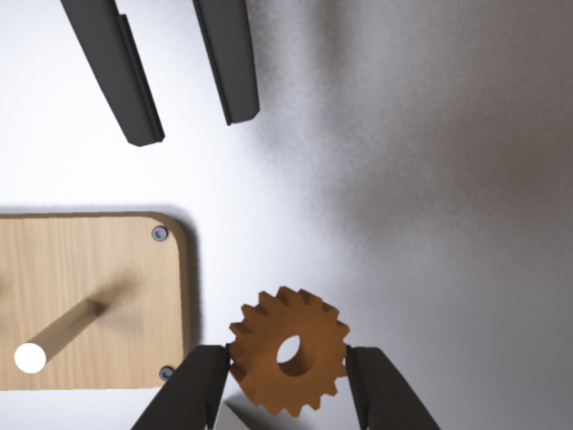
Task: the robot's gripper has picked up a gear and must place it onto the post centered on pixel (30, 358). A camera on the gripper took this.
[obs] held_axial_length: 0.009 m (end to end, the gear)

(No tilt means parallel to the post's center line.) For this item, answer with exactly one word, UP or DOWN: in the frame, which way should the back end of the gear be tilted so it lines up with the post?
DOWN
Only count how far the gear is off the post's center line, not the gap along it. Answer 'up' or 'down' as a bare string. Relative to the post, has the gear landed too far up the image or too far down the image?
up
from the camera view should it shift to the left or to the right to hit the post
to the left
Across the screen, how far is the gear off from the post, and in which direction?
63.3 mm to the right
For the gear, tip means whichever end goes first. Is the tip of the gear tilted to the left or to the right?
The tip is tilted to the left.
